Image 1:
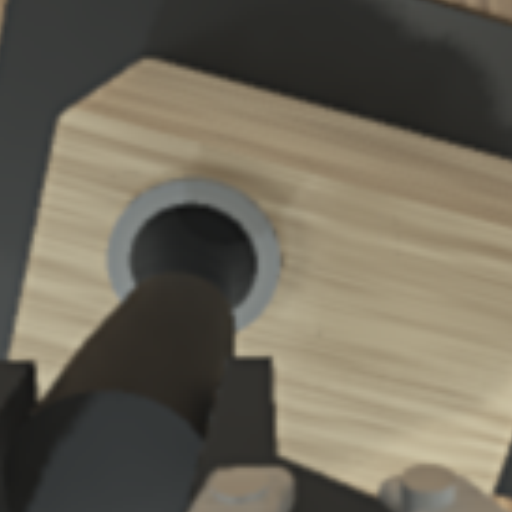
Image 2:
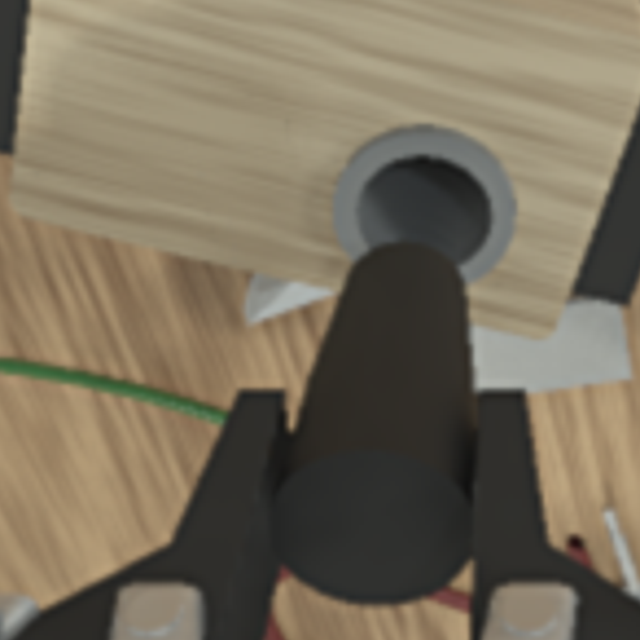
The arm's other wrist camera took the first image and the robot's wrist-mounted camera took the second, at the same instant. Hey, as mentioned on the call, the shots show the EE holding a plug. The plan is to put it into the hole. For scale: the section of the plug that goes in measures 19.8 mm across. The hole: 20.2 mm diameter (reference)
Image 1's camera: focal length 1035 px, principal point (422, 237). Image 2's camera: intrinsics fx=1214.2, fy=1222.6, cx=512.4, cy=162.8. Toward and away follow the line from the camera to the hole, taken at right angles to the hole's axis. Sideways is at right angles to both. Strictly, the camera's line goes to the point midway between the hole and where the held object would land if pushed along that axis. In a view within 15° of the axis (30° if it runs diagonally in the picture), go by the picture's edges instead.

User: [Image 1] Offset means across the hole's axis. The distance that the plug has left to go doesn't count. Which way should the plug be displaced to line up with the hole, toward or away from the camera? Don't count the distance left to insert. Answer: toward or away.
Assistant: toward

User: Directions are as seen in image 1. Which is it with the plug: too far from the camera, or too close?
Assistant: Too far from the camera, 1 mm.

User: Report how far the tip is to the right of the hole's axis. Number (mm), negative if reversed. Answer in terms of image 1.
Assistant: 2
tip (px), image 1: (177, 327)
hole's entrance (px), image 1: (193, 263)
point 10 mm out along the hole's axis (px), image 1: (184, 285)
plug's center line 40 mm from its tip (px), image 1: (114, 476)
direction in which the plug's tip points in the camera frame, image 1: [-0.07, -0.30, 0.95]
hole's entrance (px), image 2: (424, 216)
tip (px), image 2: (405, 294)
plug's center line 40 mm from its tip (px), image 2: (374, 518)
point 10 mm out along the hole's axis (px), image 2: (419, 252)
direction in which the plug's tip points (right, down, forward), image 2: [0.00, -0.47, 0.88]
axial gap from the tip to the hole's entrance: 23 mm
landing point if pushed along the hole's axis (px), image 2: (417, 206)
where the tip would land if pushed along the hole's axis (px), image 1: (200, 273)

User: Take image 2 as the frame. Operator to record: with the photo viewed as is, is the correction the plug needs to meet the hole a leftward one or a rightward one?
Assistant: Rightward

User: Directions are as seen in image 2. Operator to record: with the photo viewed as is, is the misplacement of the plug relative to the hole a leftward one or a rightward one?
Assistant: Leftward

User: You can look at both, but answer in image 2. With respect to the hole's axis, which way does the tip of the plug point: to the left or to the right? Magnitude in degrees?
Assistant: 0 degrees
